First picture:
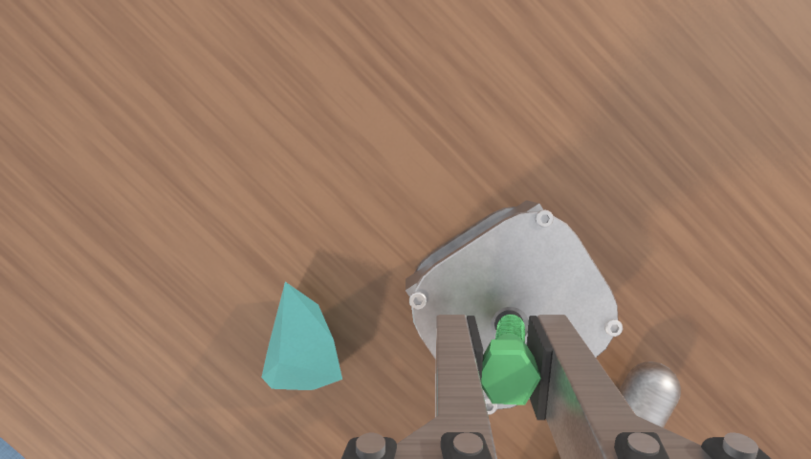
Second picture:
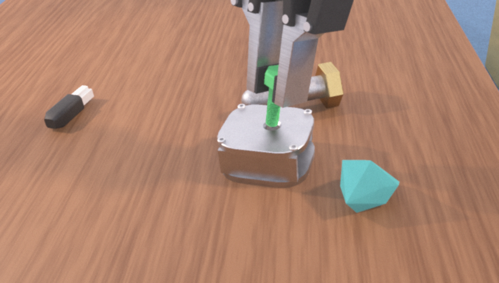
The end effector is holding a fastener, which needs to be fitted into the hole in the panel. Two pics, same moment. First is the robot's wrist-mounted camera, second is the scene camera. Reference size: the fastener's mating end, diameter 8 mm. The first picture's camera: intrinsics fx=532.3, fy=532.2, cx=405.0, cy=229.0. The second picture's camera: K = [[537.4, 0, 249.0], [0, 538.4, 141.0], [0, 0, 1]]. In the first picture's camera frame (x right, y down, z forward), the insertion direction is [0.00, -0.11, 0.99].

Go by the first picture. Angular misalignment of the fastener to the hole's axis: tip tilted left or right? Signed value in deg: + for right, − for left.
12
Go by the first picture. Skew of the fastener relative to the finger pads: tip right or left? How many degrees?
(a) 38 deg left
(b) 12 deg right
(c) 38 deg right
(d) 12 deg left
b
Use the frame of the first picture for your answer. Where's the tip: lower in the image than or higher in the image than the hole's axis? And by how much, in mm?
0.0 mm
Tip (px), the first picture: x=511, y=327
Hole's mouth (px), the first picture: x=509, y=325
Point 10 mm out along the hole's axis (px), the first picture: x=517, y=336
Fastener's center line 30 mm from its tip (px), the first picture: x=508, y=365
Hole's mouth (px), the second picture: x=272, y=125
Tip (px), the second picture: x=272, y=122
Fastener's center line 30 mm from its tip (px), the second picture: x=276, y=82
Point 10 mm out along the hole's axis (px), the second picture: x=271, y=111
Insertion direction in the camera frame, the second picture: [0.09, 0.82, 0.56]
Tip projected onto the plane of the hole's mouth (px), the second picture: x=272, y=125
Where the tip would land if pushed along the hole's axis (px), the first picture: x=509, y=325
